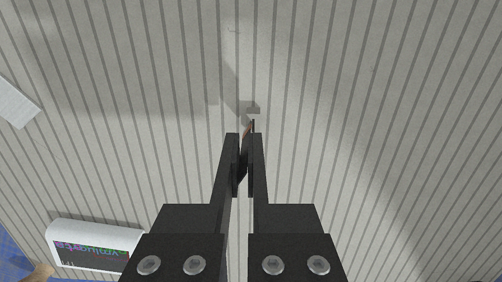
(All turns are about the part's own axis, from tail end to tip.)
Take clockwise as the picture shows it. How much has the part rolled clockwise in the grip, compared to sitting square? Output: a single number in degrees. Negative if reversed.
31
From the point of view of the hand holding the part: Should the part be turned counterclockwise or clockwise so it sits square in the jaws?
counterclockwise
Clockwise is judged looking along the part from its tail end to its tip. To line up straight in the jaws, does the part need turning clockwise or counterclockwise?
counterclockwise
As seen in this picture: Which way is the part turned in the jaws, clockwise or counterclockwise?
clockwise
